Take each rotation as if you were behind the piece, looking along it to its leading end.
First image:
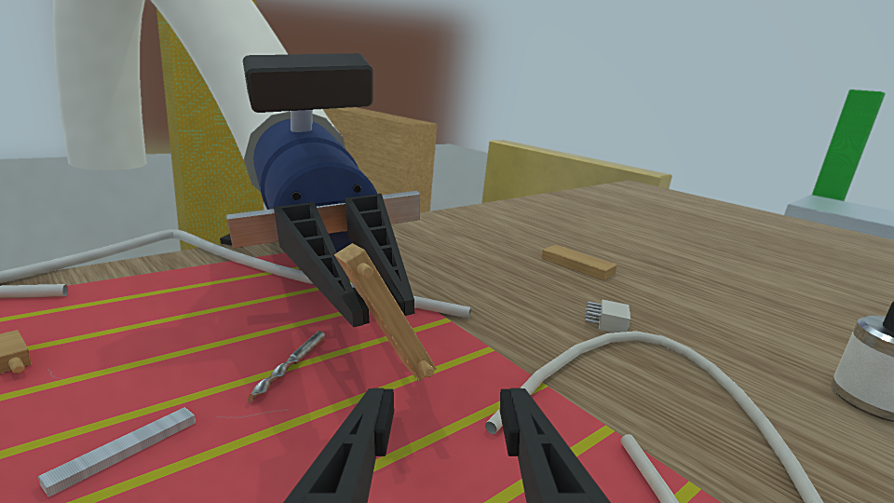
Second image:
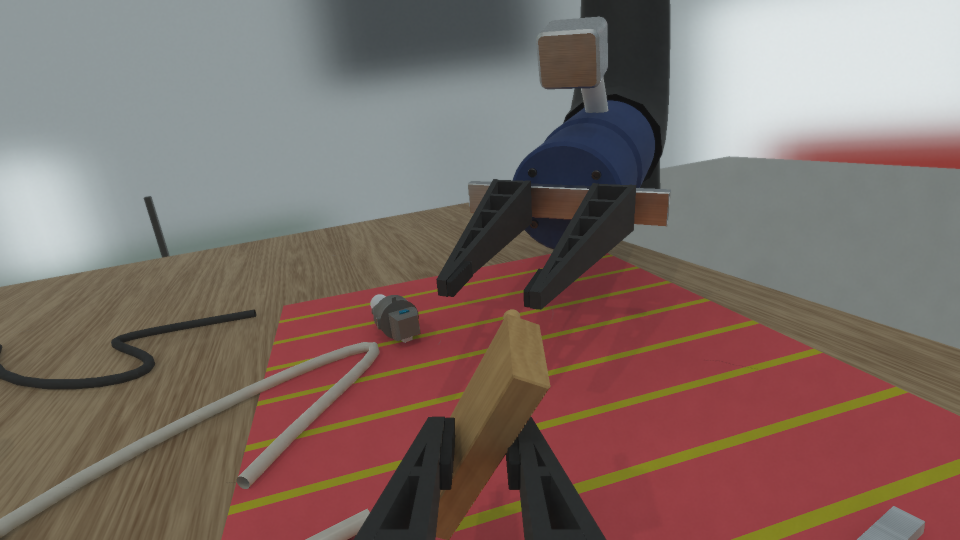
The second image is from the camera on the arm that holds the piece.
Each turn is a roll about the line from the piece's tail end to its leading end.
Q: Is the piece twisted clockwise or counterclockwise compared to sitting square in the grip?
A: Clockwise
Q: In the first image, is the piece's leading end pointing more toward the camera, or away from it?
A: Toward
